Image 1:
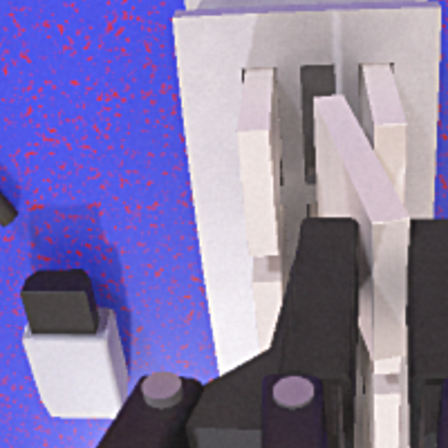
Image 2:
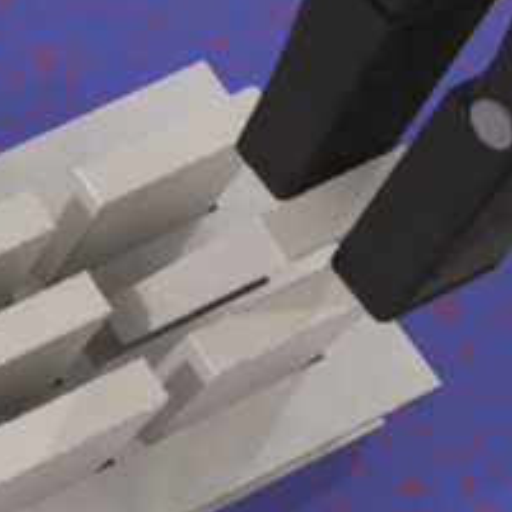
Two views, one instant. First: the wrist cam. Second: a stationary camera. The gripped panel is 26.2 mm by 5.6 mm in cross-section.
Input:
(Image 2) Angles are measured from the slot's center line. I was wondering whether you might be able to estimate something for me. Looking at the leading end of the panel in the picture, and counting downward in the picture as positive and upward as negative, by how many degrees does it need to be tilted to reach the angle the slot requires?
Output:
+8°

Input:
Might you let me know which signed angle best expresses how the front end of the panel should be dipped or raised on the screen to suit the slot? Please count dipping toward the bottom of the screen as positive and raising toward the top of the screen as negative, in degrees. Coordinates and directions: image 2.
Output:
+8°

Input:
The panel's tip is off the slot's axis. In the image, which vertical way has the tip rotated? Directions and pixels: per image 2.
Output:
Up

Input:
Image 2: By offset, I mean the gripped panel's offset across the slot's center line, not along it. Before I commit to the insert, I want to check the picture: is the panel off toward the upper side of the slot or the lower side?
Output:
It's off toward the lower side in the picture.

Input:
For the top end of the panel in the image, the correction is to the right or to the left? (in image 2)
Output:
left

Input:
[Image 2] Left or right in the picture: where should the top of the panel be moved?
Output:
Left
